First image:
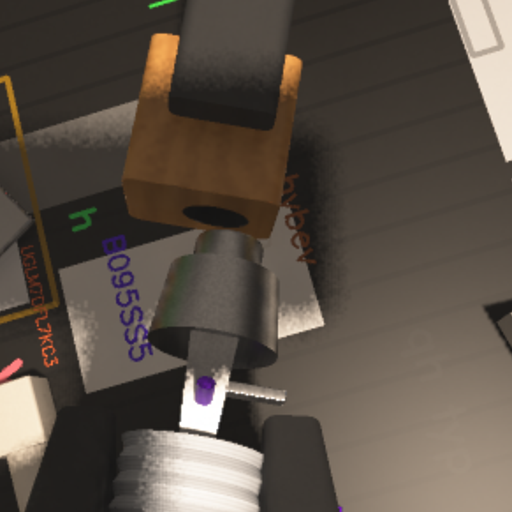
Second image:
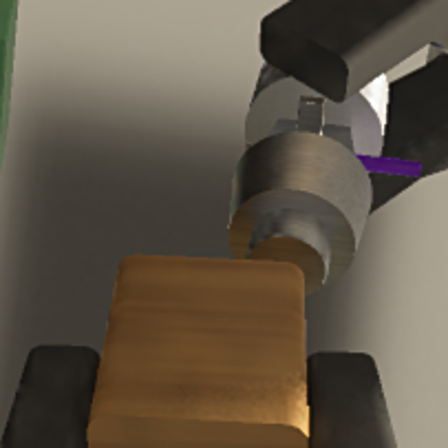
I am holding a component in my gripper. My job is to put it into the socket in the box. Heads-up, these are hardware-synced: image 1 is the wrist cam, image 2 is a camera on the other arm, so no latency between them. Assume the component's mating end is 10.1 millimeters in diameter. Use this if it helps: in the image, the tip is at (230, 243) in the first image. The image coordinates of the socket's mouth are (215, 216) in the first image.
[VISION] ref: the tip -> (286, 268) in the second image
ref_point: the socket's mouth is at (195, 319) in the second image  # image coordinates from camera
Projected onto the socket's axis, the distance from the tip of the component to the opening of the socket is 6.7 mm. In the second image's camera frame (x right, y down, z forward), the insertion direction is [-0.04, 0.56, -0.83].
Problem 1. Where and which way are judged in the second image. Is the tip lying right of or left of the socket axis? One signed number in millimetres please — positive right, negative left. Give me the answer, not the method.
11
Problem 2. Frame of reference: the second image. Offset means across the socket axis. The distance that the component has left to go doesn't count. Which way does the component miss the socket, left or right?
right
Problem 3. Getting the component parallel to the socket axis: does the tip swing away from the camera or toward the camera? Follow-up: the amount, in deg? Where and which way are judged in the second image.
away, 0.4°
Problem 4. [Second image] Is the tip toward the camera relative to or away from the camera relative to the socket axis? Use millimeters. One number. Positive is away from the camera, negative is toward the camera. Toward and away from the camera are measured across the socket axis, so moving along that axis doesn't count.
-3
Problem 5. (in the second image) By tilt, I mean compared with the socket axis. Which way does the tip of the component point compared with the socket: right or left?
Left
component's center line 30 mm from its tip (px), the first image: (195, 446)
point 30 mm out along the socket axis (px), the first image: (182, 403)
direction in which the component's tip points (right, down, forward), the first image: [0.15, -0.90, 0.41]
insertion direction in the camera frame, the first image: [0.16, -0.95, 0.28]
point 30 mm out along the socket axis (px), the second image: (209, 173)
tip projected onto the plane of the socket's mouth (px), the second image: (286, 305)
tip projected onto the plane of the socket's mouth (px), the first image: (237, 200)
